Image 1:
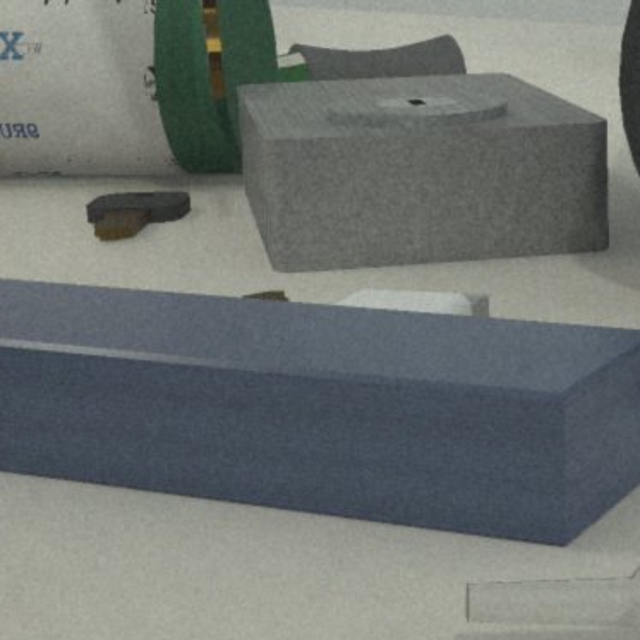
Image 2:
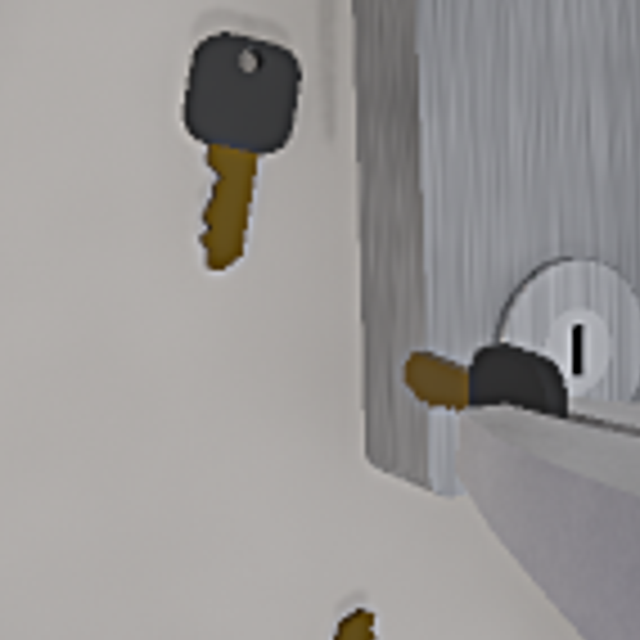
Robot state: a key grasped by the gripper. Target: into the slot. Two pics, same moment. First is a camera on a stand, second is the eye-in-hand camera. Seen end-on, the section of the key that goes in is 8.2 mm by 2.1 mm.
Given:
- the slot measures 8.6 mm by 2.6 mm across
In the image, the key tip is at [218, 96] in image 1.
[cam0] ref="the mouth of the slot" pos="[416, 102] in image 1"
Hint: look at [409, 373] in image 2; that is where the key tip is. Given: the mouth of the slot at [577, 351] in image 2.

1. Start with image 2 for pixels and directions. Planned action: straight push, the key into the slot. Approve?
Not yet. Swing the key's rear end 5 deg up in the image, pivoting on its tip. Shift the key 0.0088 m up in the image and 0.0323 m farther from the camera. Then slide it straight in.

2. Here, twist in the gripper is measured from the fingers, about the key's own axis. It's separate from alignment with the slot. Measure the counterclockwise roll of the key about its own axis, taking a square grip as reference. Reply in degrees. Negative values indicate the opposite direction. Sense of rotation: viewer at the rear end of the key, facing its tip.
3

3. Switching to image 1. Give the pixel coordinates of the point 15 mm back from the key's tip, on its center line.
[208, 5]

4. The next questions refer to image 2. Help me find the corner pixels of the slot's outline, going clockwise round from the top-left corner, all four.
[571, 325], [583, 324], [584, 375], [571, 377]

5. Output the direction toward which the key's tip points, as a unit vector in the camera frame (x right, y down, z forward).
[-0.41, -0.02, 0.91]

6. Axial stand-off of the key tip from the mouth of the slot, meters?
0.0026 m

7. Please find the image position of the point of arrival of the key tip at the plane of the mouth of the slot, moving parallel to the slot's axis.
[401, 371]

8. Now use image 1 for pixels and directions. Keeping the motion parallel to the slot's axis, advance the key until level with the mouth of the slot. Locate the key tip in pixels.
[219, 112]

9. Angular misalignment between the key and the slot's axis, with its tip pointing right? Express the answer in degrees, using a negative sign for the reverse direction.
1
